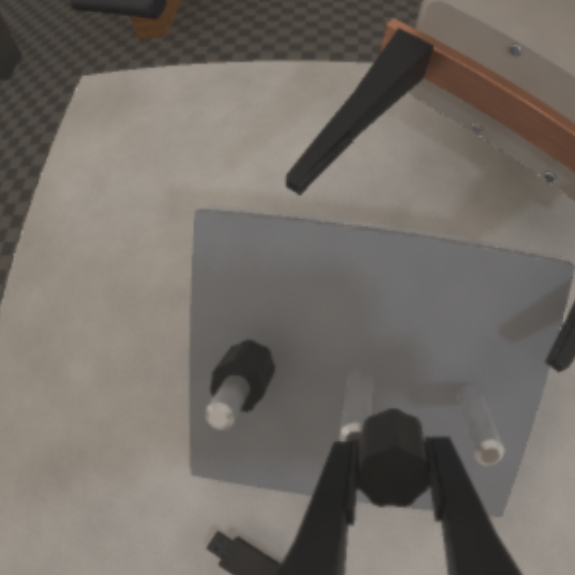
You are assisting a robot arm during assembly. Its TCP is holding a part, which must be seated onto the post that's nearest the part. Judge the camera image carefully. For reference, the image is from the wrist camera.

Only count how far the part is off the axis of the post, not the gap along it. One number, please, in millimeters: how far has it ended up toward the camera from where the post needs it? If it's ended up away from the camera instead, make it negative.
+1.0 mm
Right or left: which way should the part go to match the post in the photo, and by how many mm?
Left, 9.0 mm
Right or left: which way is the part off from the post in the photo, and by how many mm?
Right, 9.0 mm
